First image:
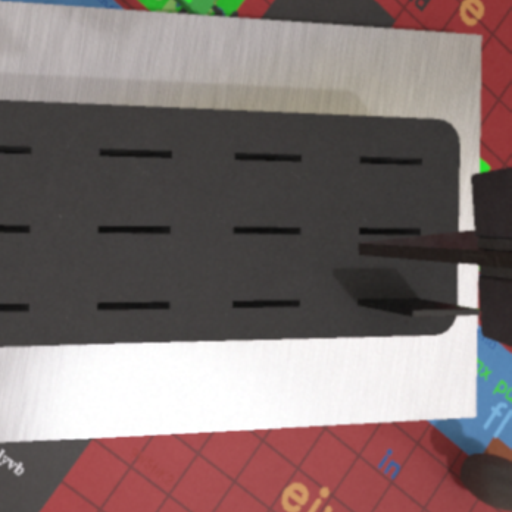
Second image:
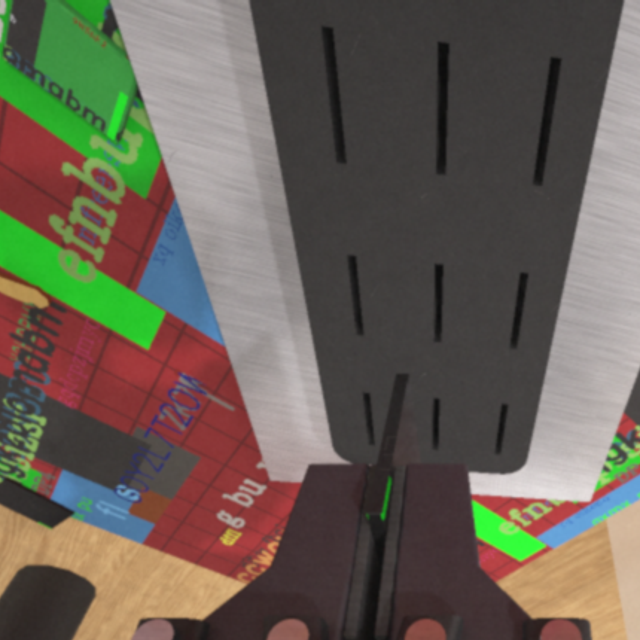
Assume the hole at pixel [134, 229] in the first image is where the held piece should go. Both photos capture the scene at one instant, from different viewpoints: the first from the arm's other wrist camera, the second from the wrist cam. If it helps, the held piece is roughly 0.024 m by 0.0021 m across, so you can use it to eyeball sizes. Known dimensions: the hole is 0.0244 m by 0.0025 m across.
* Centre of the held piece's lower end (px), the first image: x=415, y=242
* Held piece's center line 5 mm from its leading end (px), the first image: x=445, y=243
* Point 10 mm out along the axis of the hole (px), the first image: x=149, y=230
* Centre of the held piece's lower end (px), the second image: x=411, y=430
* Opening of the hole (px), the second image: x=438, y=305
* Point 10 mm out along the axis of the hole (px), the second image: x=436, y=323
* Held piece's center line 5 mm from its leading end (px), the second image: x=408, y=448
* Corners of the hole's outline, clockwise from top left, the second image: x=434, y=263, x=443, y=264, x=441, y=342, x=433, y=341
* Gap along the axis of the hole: 76.1 mm
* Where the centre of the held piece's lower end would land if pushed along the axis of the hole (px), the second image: x=437, y=245
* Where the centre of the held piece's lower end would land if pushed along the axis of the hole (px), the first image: x=185, y=228

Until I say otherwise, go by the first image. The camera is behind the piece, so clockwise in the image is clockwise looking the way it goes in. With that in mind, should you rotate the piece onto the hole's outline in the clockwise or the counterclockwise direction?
Rotate it in the clockwise direction.

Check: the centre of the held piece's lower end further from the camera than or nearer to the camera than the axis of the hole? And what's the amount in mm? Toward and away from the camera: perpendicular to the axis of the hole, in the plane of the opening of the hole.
17.0 mm further

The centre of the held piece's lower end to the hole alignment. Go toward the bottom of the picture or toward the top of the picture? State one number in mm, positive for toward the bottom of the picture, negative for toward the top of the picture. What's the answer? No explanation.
1.6

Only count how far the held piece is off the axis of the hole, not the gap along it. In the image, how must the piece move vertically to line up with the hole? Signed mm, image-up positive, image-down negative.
-1.6 mm

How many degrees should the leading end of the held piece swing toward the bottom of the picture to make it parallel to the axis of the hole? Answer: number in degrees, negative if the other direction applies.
-1

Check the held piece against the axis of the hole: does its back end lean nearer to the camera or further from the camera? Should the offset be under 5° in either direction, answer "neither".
neither
